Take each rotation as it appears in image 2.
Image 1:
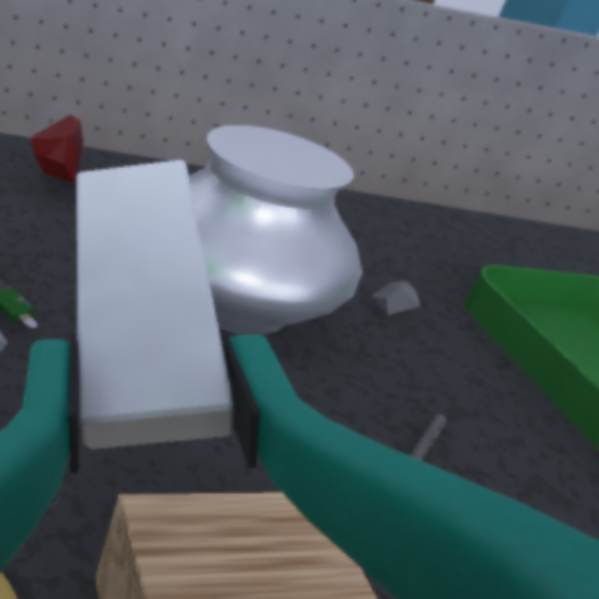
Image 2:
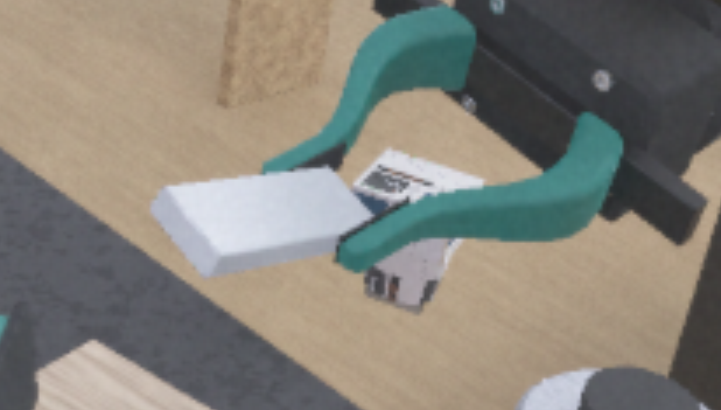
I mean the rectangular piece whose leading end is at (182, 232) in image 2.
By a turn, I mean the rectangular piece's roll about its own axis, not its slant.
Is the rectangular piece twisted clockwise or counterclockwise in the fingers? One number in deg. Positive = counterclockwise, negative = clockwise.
-7.1
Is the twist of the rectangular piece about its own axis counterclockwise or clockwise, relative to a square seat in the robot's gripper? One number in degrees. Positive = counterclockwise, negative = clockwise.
-7.1
